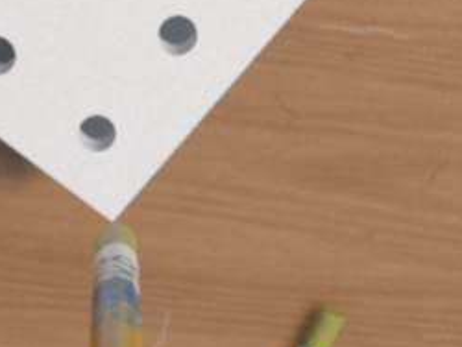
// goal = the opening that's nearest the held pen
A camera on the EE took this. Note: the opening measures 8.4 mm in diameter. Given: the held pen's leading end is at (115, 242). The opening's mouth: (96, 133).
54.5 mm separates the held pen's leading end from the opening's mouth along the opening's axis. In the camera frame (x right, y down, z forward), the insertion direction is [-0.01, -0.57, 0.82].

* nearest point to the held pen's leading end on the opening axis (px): (97, 241)
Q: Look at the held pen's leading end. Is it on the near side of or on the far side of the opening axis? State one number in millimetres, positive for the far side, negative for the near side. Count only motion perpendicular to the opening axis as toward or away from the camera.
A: +0.2
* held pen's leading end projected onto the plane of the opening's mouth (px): (112, 134)
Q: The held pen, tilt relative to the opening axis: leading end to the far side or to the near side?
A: far side
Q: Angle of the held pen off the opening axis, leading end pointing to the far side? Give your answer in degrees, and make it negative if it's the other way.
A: +8.4
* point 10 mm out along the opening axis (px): (97, 150)
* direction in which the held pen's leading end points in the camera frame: [0.00, -0.45, 0.89]
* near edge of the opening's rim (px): (96, 114)
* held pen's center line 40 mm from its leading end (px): (115, 317)
